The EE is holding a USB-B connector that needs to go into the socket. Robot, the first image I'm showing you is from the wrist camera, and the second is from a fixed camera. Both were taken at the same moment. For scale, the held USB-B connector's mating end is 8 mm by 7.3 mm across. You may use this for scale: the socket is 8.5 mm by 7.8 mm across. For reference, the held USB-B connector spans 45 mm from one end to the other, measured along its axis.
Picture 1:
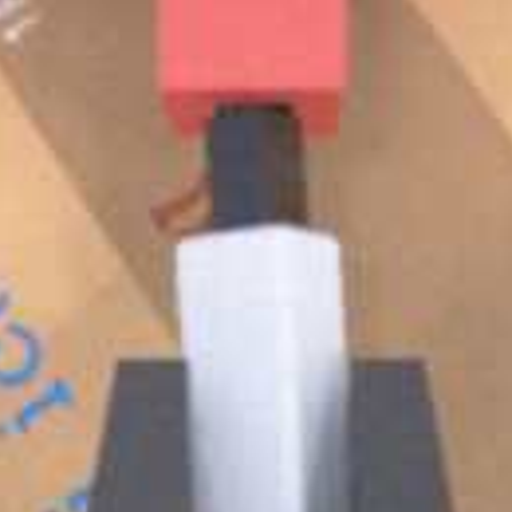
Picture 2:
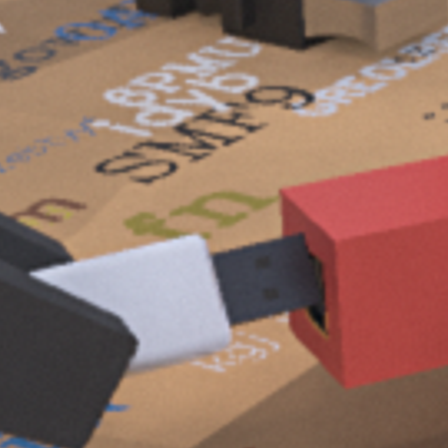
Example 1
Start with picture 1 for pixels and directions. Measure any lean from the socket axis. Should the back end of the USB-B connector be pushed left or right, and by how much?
Left, 4°
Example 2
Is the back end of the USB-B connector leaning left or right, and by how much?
Right, 4°
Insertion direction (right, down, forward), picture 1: [0.00, -1.00, 0.01]
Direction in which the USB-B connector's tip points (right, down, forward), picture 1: [-0.06, -1.00, 0.01]
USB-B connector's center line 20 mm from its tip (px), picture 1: [262, 322]
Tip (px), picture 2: [303, 271]
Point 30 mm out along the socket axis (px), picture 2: [50, 344]
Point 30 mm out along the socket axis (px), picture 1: [253, 417]
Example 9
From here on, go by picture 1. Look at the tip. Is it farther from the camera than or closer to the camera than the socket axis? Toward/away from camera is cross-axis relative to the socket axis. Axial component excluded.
Closer
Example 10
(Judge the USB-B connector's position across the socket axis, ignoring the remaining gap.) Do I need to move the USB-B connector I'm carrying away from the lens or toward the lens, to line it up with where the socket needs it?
I need to move it away from the lens.
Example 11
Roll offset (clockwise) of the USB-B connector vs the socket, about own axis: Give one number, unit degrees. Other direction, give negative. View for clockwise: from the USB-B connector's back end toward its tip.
-30
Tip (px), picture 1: [250, 117]
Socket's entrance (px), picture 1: [253, 115]
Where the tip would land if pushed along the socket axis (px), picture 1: [250, 109]
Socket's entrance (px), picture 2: [311, 287]
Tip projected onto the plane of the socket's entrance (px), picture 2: [309, 270]
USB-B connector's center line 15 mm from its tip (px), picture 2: [177, 302]
